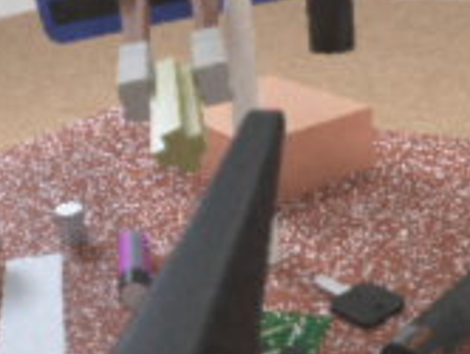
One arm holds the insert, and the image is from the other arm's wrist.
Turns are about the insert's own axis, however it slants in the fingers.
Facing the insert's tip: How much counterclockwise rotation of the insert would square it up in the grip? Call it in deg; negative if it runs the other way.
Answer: -12

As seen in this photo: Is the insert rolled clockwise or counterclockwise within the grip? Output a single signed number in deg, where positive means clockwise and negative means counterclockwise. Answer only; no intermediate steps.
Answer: -12

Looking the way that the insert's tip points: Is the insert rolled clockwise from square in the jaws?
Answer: yes

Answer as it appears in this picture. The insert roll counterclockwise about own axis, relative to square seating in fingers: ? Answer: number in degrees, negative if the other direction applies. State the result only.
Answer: 12
